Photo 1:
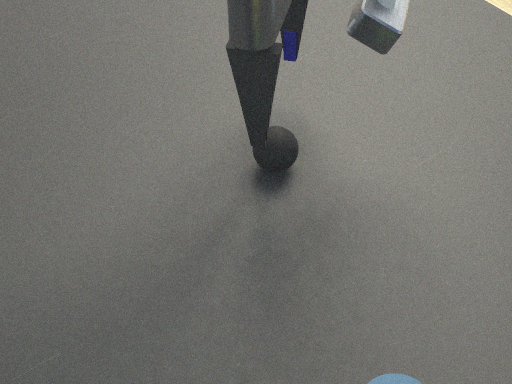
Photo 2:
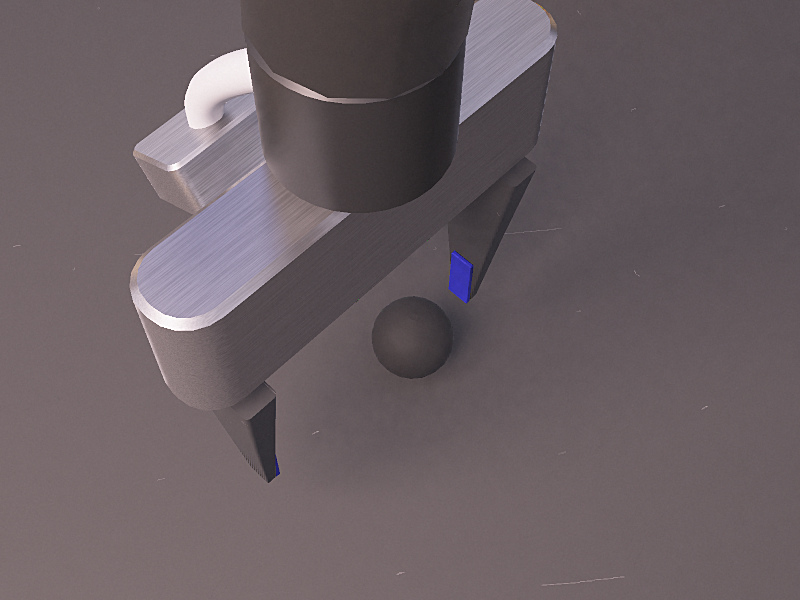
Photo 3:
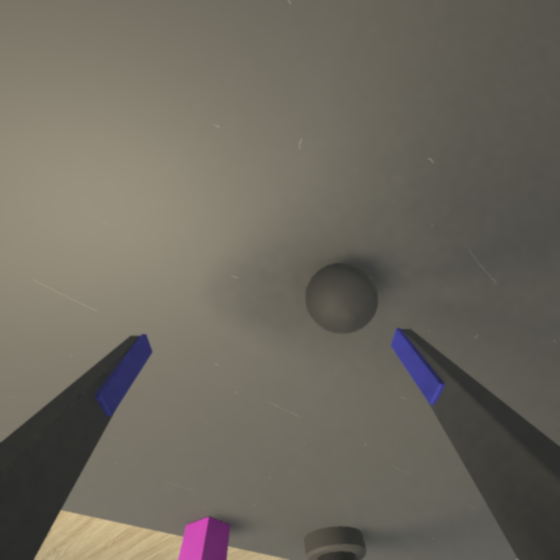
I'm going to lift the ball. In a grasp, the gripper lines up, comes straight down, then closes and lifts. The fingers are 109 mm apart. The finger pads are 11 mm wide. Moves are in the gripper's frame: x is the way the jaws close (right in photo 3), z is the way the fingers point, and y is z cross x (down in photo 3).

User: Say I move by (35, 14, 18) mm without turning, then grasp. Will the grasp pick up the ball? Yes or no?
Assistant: No

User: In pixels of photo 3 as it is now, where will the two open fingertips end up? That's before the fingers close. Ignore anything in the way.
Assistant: (238, 336) and (432, 332)

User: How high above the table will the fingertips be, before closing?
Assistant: 22 mm
